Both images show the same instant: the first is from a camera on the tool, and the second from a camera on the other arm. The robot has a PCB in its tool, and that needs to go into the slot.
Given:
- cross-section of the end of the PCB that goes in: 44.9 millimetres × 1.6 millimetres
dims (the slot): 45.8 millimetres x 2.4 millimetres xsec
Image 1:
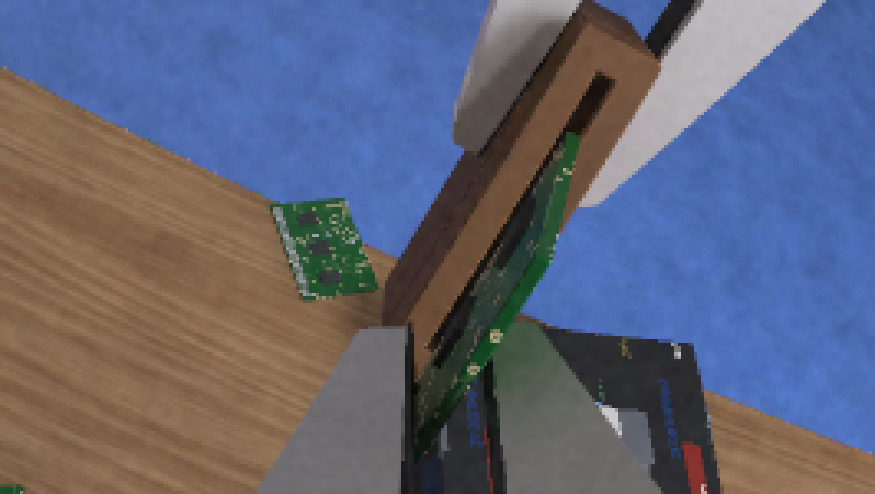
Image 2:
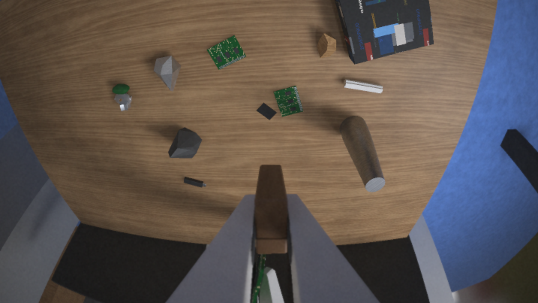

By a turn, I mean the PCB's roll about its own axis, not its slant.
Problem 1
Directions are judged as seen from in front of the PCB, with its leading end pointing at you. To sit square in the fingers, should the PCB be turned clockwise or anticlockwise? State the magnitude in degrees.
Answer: Clockwise, 30°
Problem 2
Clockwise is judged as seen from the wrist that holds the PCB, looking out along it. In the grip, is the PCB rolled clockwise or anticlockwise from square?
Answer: Clockwise
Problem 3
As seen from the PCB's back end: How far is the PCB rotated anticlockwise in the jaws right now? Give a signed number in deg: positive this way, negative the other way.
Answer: -30
